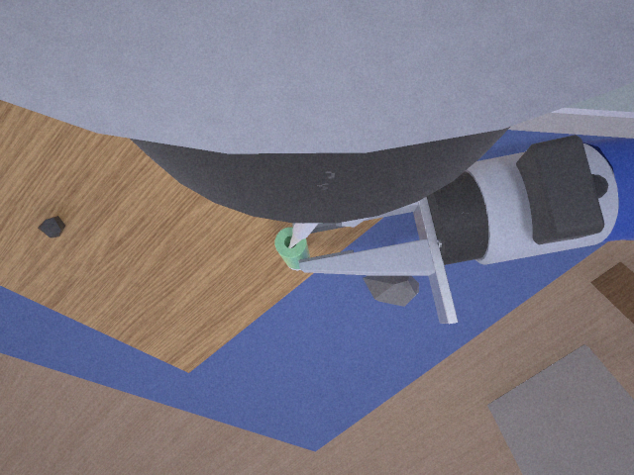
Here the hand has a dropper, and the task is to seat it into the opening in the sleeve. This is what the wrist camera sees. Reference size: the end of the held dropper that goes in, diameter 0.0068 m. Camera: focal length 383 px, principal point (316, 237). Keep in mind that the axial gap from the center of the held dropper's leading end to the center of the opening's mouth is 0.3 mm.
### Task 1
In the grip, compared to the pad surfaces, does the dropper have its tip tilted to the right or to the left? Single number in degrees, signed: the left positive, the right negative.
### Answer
11
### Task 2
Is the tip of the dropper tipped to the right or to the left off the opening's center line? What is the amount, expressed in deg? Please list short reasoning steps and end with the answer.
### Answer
Tip at (290, 247)
50 mm back along its center line: (299, 232)
If it were straight, that would be at (280, 228)
The difference has a component of 19.0 px to the right
At about 2.04 px/mm, that's 19.0 / 2.04 = 9.3 mm
Its rear end leans asin(9.3 / 50) = 11° that way, so its tip points to the left
Answer: left, 11°
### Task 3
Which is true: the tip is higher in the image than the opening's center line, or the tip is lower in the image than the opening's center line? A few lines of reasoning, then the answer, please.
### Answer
Tip at (290, 247), opening at (290, 242)
Gap along the axis ≈ 0.3 mm
Pushed straight in, it lands at (290, 247)
Its miss has a component of 5.5 px toward the bottom of the picture
Scale that way ≈ 1.59 px/mm
Offset = 5.5 / 1.59 = 3.5 mm
Answer: lower
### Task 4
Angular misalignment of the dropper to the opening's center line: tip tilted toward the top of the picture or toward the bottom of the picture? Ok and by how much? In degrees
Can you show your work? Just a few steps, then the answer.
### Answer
Tip at (290, 247)
50 mm back along its center line: (299, 232)
If it were straight, that would be at (280, 228)
The difference has a component of 3.9 px toward the bottom of the picture
At about 1.99 px/mm, that's 3.9 / 1.99 = 2.0 mm
Its rear end leans asin(2.0 / 50) = 2° that way, so its tip points toward the top of the picture
Answer: up, 2°
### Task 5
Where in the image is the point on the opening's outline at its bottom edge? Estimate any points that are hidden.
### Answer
(290, 248)
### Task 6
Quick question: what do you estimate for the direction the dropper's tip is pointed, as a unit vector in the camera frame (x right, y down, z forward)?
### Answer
[-0.16, 0.17, 0.97]
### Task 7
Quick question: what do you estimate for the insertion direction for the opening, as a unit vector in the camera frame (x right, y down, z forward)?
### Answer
[0.02, 0.21, 0.98]
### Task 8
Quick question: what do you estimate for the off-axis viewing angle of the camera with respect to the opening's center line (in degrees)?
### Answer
13°
